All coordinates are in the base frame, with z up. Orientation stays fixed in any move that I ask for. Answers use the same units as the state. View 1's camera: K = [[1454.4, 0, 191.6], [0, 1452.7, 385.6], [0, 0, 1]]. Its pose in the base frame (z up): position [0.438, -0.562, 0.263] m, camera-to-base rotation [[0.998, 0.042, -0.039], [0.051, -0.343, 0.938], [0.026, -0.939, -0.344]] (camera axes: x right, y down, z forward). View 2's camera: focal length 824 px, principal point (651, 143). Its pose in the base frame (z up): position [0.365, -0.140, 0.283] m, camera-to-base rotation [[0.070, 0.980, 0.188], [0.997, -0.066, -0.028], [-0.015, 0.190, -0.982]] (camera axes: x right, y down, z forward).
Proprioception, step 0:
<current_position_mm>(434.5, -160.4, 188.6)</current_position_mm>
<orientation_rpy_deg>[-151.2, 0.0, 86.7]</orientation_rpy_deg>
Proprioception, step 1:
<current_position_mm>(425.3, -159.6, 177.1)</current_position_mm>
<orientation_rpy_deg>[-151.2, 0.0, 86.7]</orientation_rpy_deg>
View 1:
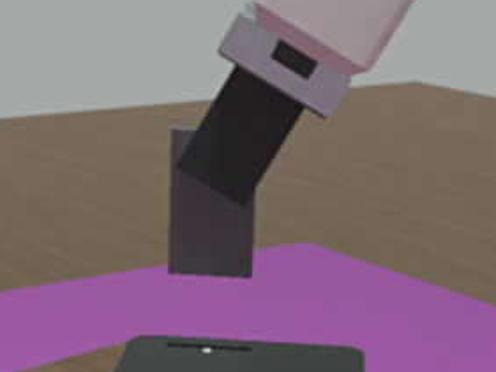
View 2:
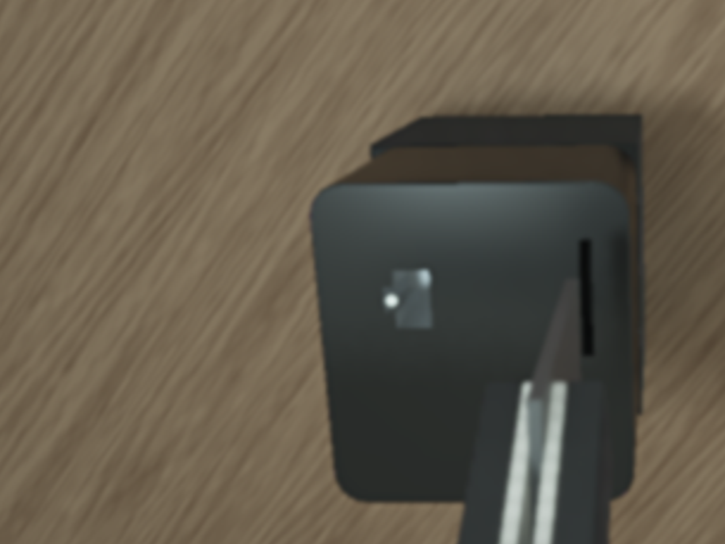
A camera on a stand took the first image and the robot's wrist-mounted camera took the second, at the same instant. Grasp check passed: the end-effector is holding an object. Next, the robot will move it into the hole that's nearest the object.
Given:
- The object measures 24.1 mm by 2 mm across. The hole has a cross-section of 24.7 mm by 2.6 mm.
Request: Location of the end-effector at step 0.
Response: (434.5, -160.4, 188.6)
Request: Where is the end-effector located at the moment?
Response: (425.3, -159.6, 177.1)
